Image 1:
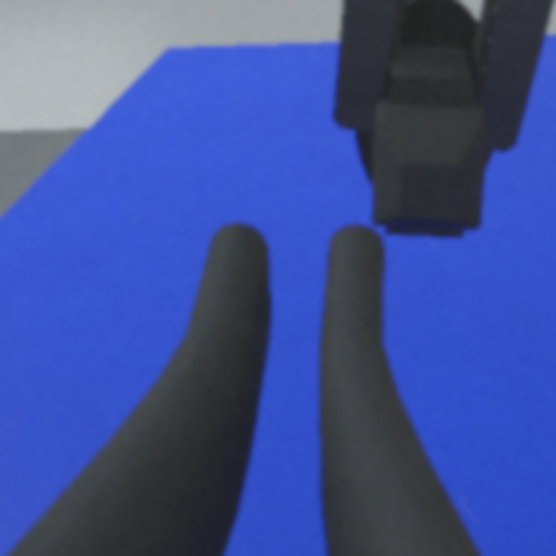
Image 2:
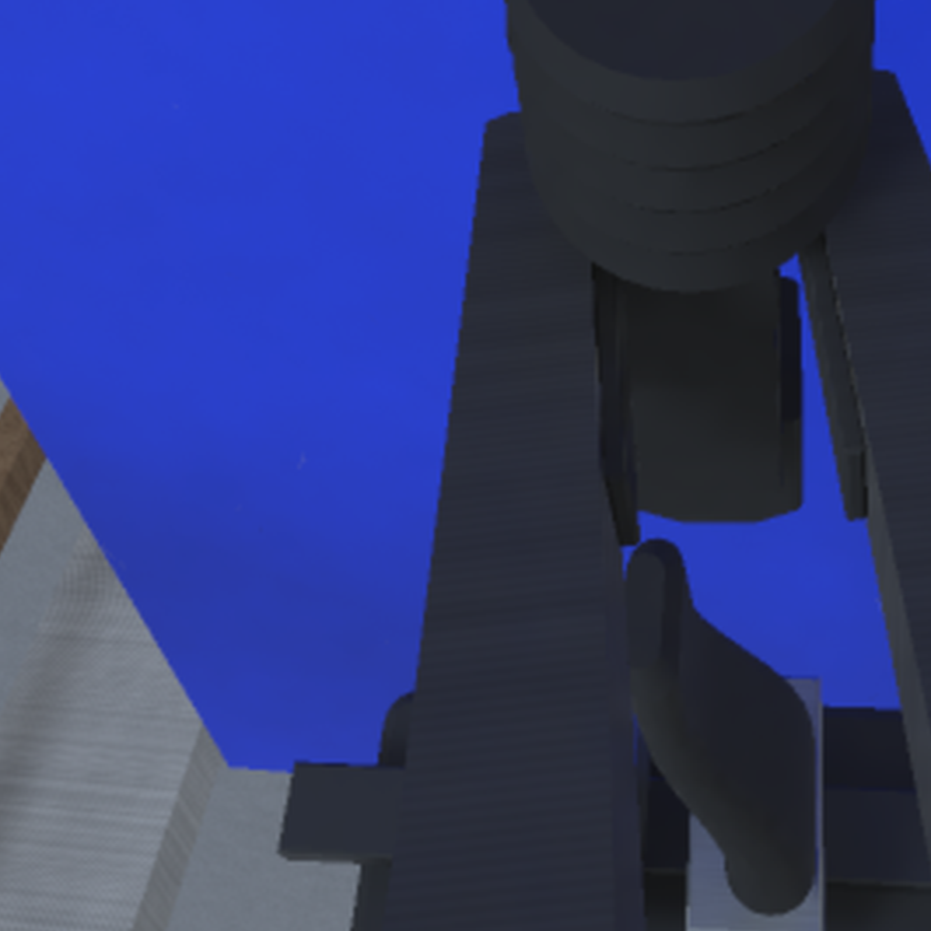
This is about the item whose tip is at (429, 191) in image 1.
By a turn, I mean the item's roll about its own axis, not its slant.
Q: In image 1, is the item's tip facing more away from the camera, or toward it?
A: toward

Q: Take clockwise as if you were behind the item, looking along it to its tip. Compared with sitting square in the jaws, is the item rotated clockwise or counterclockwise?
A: clockwise

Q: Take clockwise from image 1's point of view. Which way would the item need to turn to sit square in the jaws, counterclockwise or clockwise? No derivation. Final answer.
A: clockwise
